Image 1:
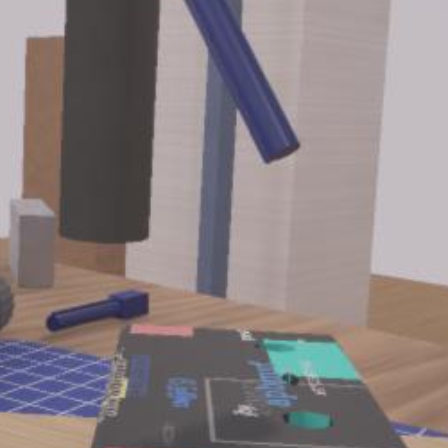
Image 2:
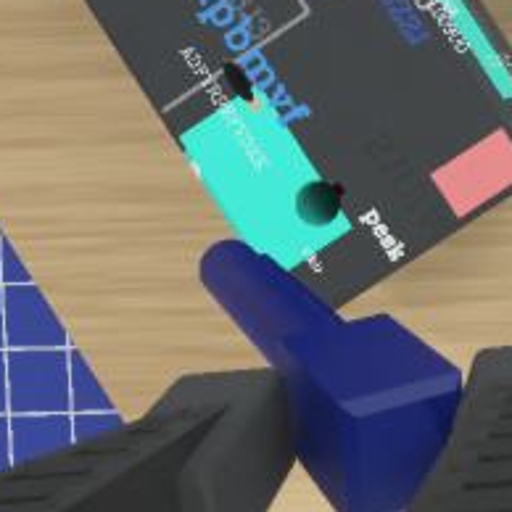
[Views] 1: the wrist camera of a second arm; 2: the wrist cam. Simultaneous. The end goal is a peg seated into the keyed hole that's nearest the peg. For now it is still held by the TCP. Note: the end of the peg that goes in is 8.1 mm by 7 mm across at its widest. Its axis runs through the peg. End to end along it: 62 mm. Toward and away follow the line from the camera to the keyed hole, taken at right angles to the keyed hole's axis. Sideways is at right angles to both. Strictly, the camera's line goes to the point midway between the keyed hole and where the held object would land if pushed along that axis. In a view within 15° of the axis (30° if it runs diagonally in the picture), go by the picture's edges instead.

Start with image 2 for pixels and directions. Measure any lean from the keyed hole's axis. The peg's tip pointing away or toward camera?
away

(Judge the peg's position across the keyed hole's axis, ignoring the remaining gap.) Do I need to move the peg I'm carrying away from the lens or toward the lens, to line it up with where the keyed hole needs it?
I need to move it away from the lens.

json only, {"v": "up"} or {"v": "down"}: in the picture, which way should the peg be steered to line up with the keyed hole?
{"v": "up"}

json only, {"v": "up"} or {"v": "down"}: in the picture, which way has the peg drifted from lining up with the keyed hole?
{"v": "down"}

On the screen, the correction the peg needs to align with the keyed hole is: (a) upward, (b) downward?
(a) upward

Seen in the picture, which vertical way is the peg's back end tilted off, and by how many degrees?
Down, 17°

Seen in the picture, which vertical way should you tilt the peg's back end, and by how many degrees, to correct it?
Up, 17°

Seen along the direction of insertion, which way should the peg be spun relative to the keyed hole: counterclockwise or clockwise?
It should be spun counterclockwise.

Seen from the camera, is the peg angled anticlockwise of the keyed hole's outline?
No
